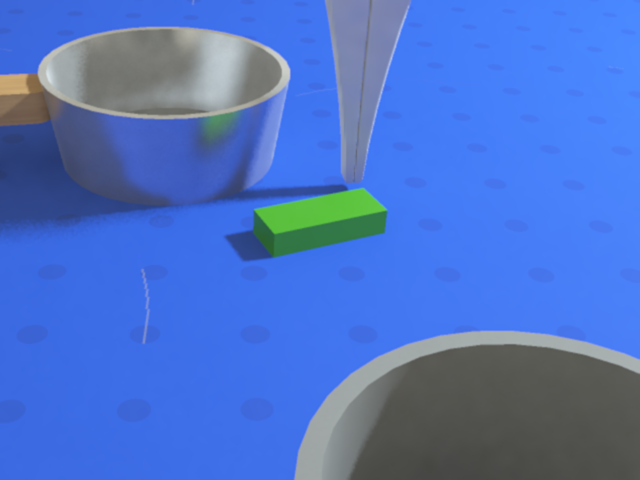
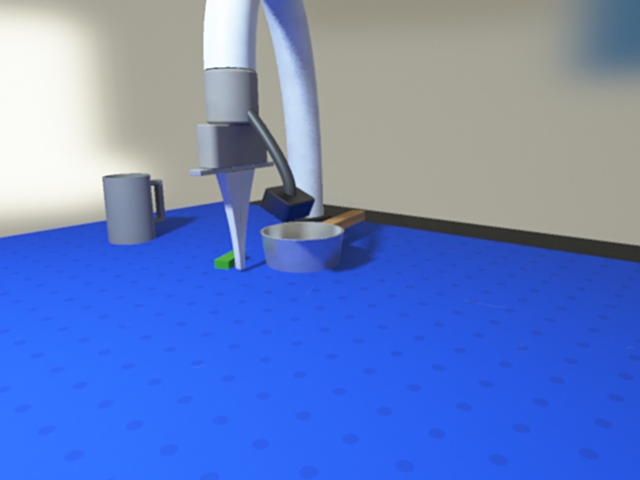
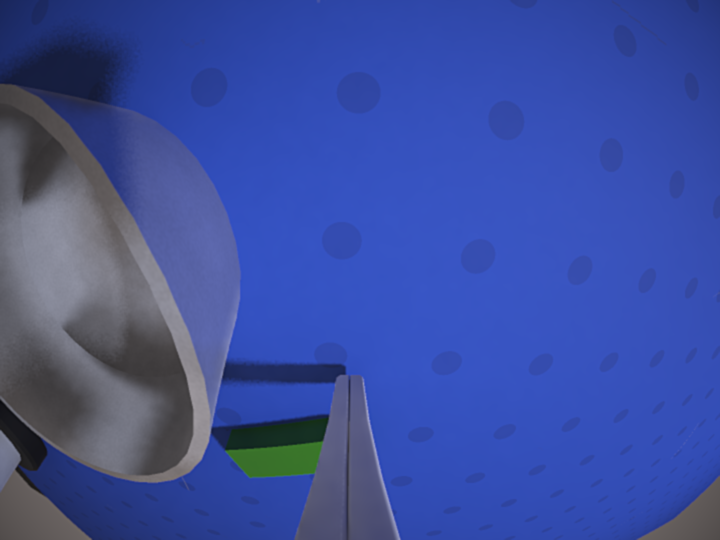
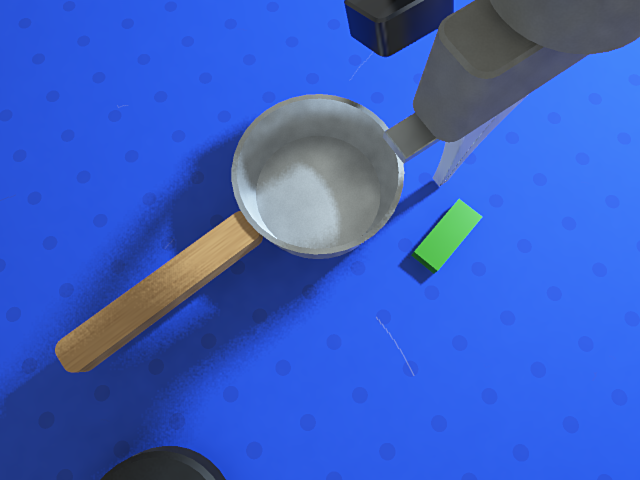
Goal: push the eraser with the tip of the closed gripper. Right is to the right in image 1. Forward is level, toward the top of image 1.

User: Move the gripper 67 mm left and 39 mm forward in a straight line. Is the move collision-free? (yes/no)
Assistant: no
